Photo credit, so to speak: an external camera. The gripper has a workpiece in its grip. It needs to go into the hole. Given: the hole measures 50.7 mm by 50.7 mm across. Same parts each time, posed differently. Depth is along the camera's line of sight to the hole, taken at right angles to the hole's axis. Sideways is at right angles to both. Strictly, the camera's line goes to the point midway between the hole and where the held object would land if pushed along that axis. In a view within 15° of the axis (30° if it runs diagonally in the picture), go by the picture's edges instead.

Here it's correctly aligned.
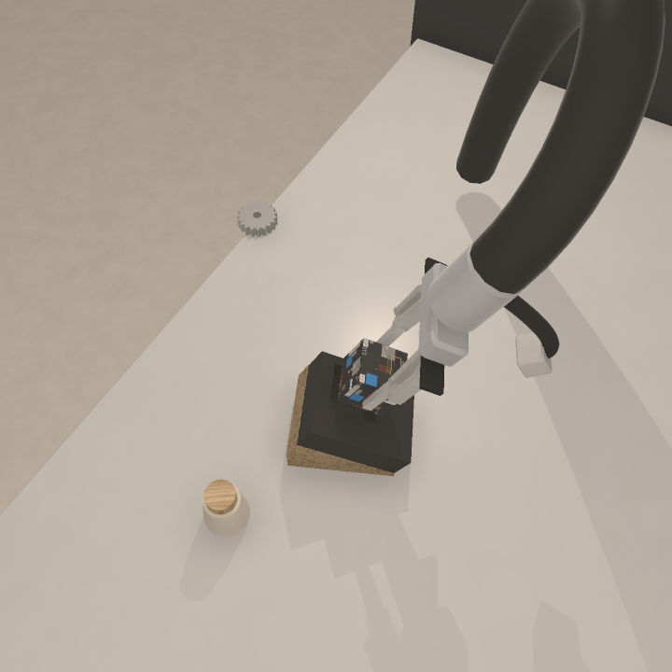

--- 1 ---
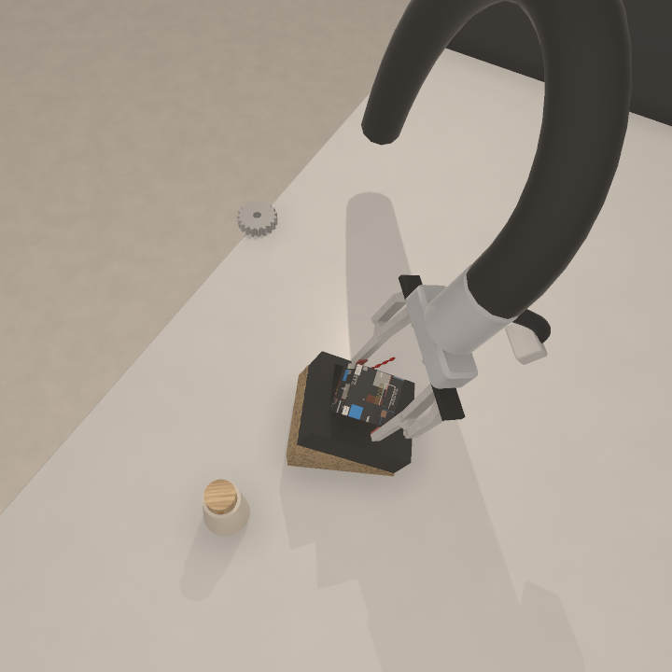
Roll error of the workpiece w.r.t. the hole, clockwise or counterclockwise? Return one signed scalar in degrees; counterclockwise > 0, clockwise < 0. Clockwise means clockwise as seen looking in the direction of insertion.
-1

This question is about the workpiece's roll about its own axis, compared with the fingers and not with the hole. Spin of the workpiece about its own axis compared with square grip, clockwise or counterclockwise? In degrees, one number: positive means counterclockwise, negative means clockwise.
-26

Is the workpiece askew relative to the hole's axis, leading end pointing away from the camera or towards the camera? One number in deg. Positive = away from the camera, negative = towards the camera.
27
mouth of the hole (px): (354, 392)
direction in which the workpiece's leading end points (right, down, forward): [-0.24, 0.02, 0.97]

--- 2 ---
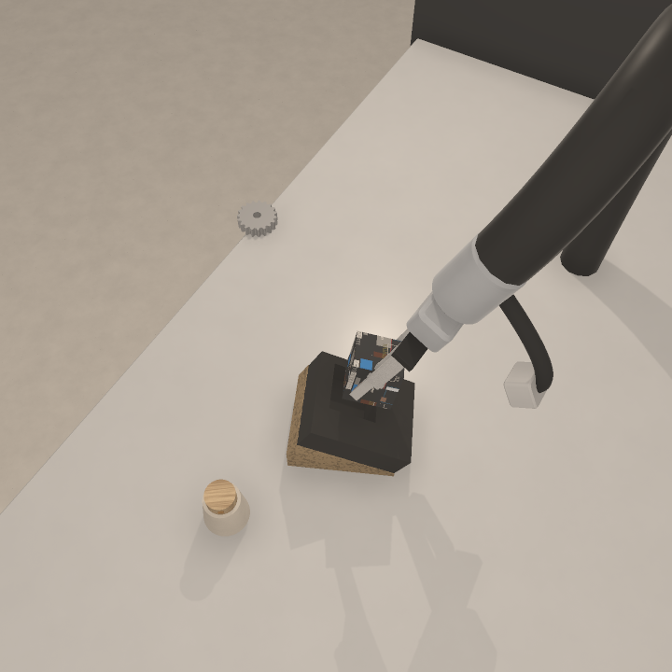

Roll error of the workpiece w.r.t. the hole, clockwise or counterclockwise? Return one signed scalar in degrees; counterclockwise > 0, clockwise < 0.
-4

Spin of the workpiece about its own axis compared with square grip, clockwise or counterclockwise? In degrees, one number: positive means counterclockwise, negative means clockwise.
25
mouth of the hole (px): (354, 392)
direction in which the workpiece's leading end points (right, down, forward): [-0.22, 0.69, 0.69]

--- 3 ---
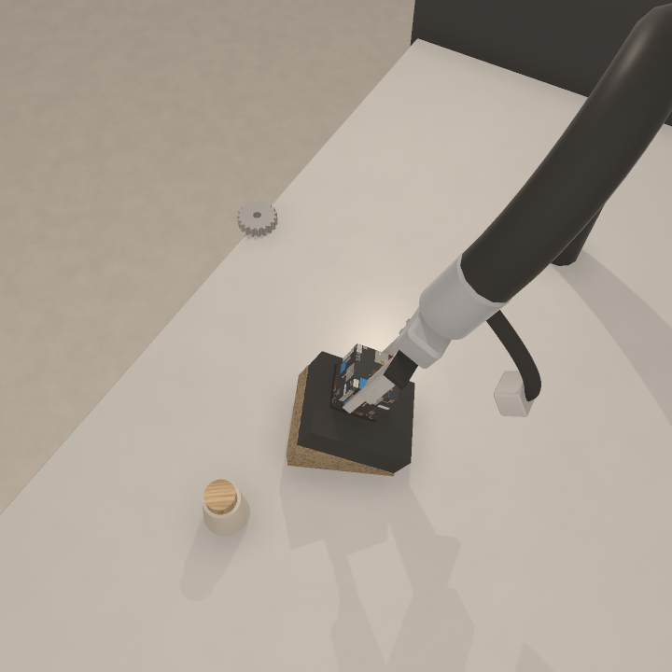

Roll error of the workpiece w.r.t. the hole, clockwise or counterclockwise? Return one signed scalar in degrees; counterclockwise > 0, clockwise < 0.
0

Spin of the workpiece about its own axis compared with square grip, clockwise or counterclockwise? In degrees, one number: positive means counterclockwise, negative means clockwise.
24

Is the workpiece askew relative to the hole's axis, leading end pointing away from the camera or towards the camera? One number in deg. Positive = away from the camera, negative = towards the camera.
-1
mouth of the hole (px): (354, 392)
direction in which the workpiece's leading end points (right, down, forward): [-0.43, 0.46, 0.77]

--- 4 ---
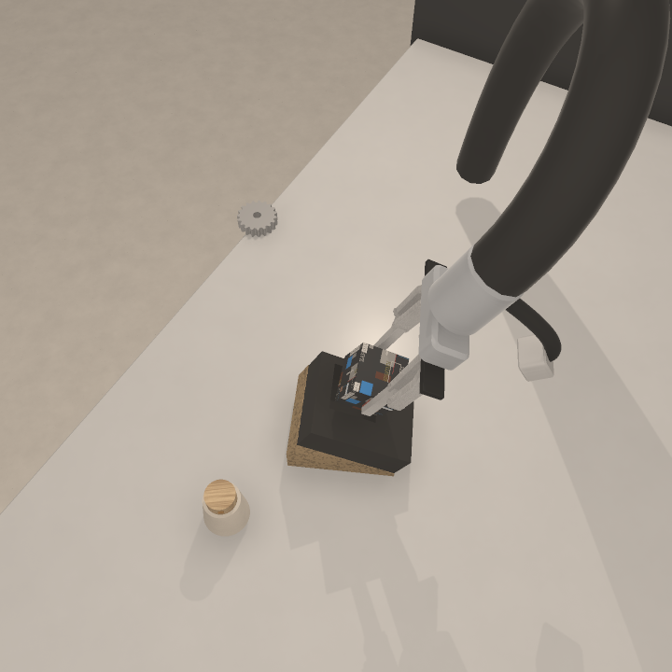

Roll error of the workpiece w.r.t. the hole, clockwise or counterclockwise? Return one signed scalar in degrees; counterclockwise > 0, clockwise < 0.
-2

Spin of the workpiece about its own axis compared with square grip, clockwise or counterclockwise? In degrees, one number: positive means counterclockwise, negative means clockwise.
-2

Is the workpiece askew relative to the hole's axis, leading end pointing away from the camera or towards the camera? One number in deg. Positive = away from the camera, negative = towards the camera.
11
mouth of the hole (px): (354, 392)
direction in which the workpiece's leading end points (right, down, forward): [-0.36, 0.30, 0.88]

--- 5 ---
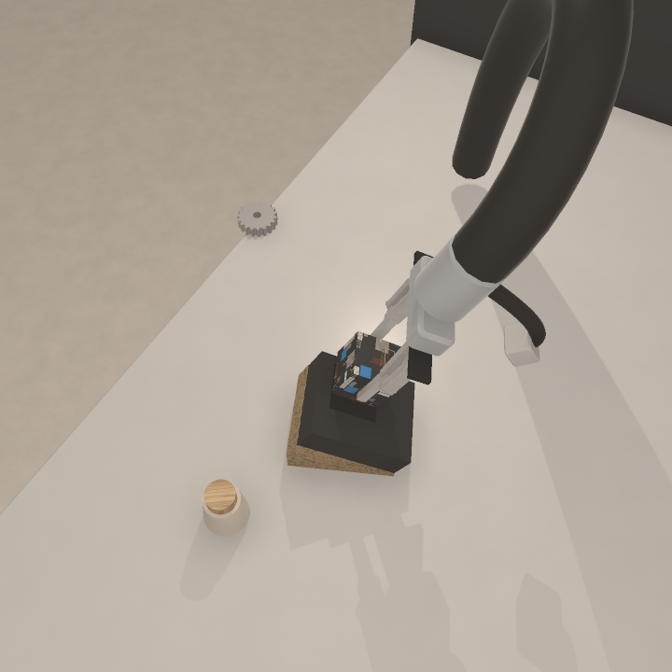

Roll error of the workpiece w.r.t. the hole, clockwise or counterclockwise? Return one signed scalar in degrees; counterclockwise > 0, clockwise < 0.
0

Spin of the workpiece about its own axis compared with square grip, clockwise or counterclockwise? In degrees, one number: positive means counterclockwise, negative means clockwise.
0

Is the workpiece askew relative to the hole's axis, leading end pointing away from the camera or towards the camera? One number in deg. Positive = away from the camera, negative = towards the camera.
0
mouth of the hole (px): (354, 392)
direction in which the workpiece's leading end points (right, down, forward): [-0.43, 0.45, 0.78]

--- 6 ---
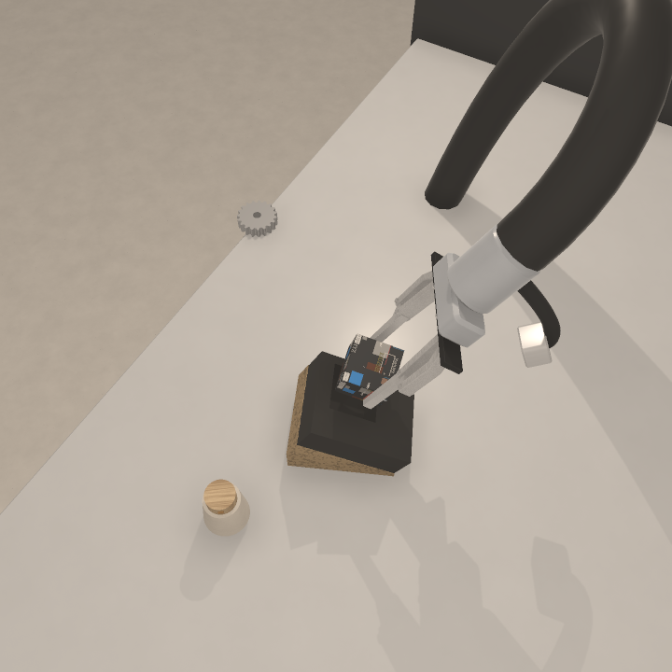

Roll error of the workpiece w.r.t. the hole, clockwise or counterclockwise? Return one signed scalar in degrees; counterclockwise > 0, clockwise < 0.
-7

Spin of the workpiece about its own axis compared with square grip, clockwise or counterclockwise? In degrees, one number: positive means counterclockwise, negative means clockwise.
-12

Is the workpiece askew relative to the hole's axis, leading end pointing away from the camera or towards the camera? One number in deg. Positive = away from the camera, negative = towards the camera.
21
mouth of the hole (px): (354, 392)
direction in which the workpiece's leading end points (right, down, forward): [-0.16, 0.28, 0.95]

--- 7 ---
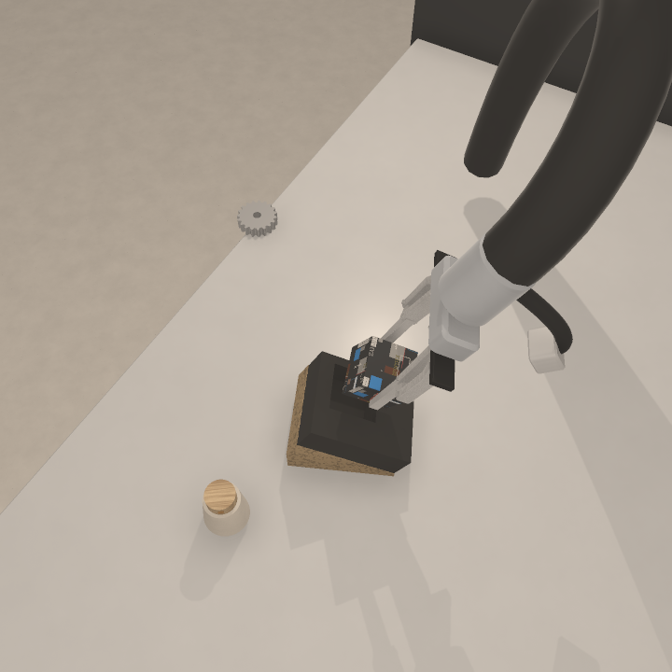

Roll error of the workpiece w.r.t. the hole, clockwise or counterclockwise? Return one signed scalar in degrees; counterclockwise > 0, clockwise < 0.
0

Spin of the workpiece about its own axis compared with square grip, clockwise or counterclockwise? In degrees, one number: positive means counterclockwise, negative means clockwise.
0

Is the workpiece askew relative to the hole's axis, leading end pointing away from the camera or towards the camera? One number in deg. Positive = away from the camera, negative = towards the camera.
12
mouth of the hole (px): (354, 392)
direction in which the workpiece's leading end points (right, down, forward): [-0.39, 0.23, 0.89]
